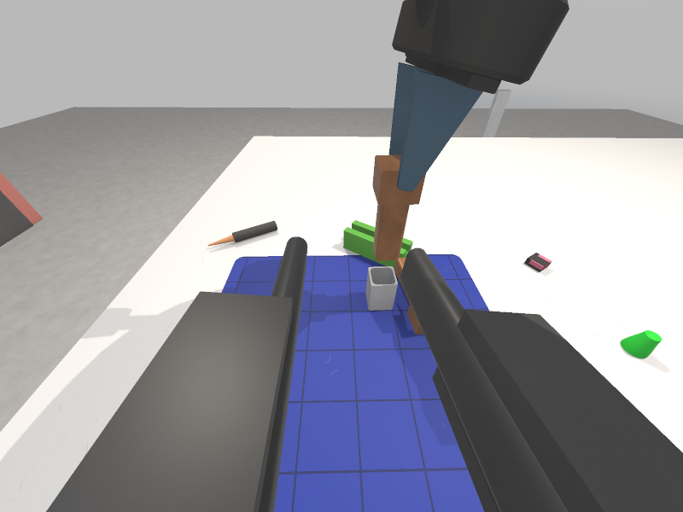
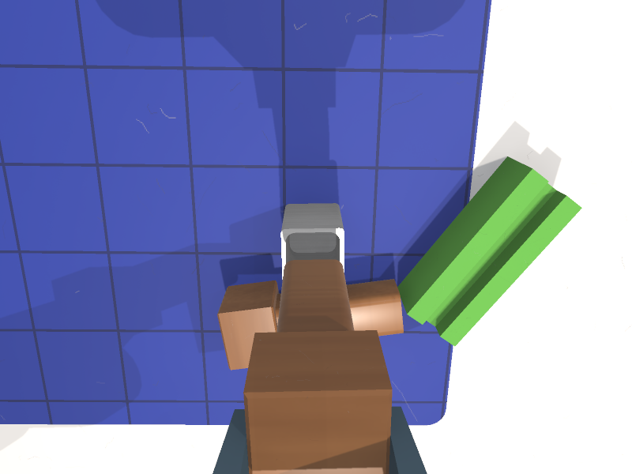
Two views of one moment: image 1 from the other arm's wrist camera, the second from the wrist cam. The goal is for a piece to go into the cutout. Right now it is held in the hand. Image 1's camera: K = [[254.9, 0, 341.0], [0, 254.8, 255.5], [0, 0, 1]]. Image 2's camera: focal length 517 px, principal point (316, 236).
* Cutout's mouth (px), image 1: (382, 275)
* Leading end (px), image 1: (385, 252)
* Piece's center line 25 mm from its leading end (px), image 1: (388, 234)
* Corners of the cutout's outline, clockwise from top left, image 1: (369, 268), (391, 267), (396, 283), (372, 284)
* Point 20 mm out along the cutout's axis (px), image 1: (384, 263)
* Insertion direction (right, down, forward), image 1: [0.00, 0.75, 0.67]
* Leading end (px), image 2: (313, 287)
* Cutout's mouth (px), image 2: (313, 258)
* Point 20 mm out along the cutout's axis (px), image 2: (313, 274)
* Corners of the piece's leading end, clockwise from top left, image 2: (283, 260), (343, 259), (343, 313), (285, 314)
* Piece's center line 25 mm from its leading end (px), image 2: (314, 314)
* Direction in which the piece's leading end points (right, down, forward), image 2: [-0.02, -0.32, 0.95]
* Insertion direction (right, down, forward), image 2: [-0.01, -0.32, 0.95]
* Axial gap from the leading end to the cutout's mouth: 35.6 mm
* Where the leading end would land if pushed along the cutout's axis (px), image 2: (313, 257)
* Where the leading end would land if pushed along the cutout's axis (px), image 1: (382, 275)
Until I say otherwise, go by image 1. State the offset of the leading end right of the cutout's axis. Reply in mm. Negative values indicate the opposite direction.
-0.6
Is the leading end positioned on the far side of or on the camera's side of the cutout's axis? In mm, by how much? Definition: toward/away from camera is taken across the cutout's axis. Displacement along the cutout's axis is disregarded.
0.0 mm
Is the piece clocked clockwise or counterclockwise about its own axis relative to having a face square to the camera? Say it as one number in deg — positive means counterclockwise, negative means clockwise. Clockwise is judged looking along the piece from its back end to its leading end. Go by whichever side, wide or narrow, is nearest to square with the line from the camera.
15
